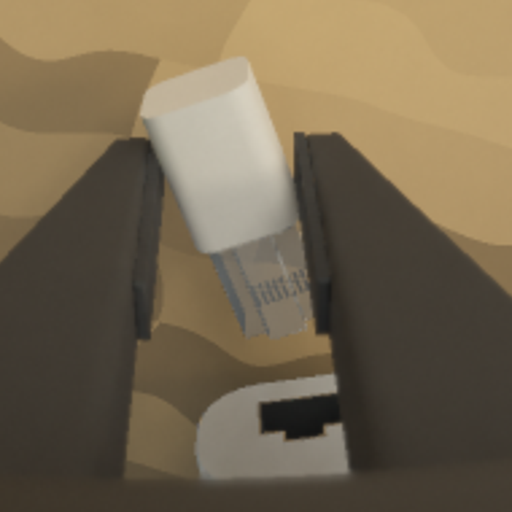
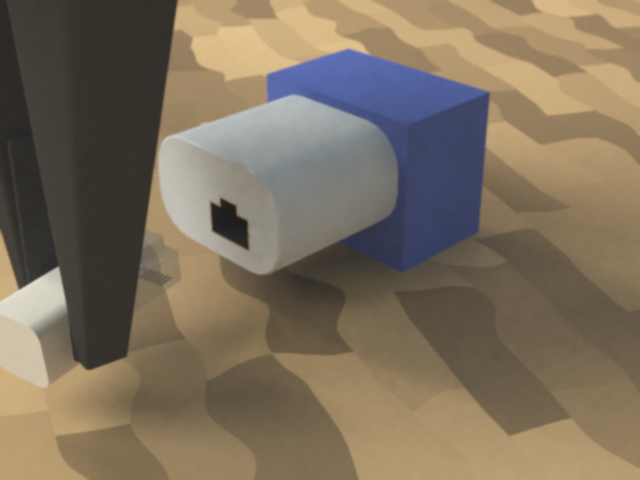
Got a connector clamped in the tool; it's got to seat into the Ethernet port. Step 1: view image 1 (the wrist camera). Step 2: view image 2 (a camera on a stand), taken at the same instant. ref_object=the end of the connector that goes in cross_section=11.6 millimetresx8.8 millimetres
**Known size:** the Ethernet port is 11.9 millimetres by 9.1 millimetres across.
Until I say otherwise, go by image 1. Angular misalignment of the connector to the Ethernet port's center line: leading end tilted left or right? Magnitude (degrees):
11° right

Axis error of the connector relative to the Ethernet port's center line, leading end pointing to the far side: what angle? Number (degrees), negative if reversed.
-3

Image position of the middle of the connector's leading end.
(287, 313)

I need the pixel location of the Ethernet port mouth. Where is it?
(302, 413)

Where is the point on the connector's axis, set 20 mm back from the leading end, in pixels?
(236, 189)

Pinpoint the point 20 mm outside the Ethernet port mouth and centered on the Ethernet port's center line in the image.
(284, 300)

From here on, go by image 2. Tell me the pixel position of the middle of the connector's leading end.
(157, 256)

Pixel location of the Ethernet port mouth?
(229, 225)

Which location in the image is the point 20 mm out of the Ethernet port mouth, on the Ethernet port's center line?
(148, 260)

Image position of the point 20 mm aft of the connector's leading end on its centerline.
(81, 306)

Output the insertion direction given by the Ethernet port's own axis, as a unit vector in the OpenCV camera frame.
[0.72, -0.34, 0.61]

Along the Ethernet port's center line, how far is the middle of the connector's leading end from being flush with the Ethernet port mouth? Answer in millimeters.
17.8 mm

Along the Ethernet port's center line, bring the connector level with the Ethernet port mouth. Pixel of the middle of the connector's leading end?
(229, 225)

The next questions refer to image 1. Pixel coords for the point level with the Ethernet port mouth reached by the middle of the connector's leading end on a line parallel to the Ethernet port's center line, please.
(302, 412)

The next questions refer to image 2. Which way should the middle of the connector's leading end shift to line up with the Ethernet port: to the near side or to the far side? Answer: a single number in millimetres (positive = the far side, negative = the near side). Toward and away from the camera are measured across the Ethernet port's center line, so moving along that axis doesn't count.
0.0

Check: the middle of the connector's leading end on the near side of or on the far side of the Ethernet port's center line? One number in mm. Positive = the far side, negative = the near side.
0.0
